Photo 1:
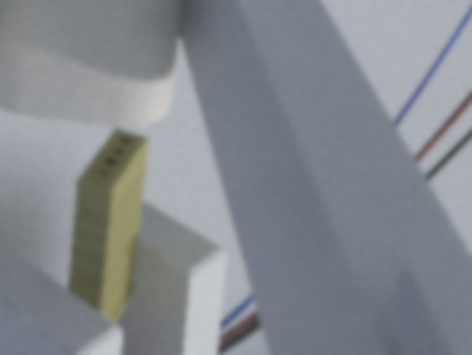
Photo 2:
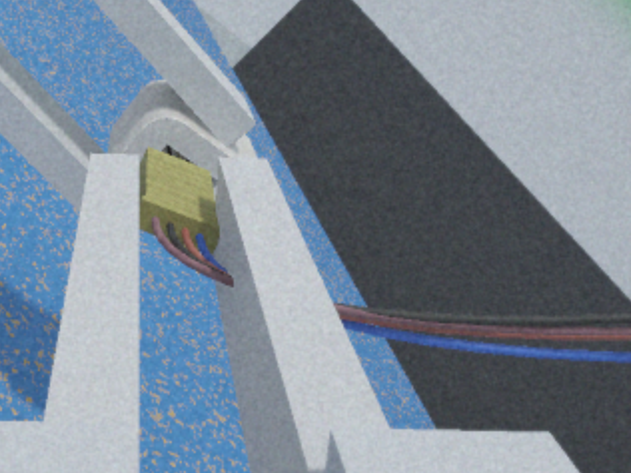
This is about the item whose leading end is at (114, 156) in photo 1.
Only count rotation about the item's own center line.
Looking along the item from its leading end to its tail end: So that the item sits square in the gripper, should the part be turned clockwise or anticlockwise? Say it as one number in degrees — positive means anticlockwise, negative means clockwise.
-21
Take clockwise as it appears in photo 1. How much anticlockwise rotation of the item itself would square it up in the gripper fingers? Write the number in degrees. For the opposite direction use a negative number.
-21
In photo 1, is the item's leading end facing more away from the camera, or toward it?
toward
